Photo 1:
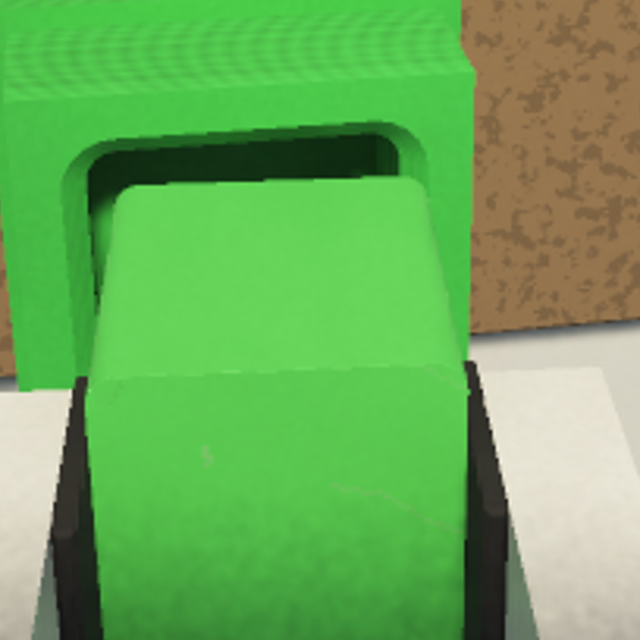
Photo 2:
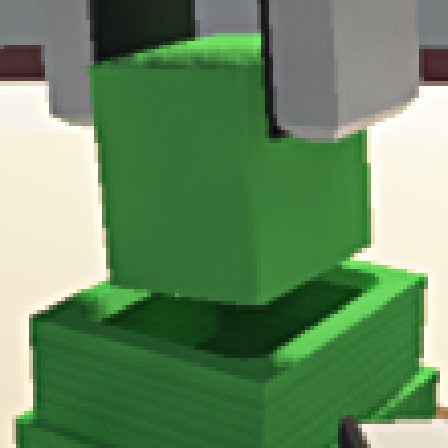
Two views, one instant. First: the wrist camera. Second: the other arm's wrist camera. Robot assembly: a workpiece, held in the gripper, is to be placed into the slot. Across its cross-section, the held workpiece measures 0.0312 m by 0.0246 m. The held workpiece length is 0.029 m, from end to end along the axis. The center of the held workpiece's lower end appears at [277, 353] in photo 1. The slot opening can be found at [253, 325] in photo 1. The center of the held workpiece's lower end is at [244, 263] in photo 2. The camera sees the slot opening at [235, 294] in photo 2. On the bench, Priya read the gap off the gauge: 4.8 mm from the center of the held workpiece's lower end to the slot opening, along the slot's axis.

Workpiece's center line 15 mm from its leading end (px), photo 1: [280, 454]
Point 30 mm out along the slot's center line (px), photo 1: [297, 542]
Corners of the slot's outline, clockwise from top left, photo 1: [84, 164], [404, 141], [402, 469], [110, 499]
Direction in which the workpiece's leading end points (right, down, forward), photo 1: [-0.10, -0.40, 0.91]
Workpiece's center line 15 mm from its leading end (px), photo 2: [236, 155]
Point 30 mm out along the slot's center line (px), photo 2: [234, 81]
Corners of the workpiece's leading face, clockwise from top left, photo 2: [102, 285], [233, 227], [378, 242], [258, 307]
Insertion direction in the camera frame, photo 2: [0.02, 0.94, 0.35]
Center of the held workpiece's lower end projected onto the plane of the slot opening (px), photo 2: [244, 296]
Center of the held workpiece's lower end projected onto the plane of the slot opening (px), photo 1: [270, 323]

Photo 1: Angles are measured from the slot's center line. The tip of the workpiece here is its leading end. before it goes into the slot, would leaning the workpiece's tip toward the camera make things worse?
no

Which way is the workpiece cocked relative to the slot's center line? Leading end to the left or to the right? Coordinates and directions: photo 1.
Right

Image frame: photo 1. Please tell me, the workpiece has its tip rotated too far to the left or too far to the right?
Too far to the right.

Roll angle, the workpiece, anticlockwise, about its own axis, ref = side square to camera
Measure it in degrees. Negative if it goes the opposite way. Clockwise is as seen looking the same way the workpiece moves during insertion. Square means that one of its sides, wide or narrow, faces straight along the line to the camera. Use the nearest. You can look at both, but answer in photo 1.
0

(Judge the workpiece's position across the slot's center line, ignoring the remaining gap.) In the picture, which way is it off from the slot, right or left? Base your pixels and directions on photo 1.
right

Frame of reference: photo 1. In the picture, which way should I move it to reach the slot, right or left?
left
